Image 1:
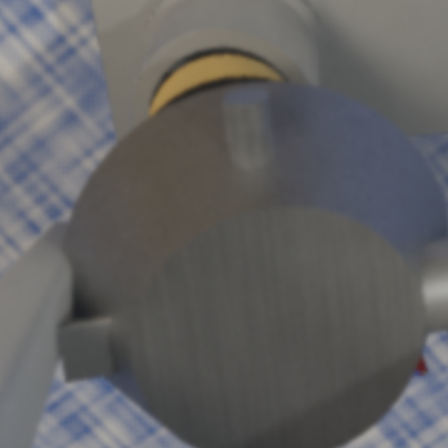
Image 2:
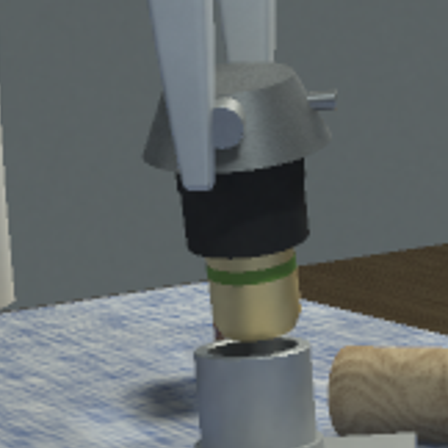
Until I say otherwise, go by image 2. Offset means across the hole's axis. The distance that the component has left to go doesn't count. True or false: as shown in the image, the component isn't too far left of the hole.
True
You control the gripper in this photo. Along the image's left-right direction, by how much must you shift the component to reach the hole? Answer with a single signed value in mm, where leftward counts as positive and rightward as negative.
+2.4 mm
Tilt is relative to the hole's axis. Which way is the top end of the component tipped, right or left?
It's tipped left.
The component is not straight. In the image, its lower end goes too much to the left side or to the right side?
right
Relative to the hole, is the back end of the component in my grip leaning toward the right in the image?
No
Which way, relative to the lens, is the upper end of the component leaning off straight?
Toward the lens
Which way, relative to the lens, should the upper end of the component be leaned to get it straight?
Away from the lens
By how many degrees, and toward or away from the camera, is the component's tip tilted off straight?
9 degrees, away from the camera.
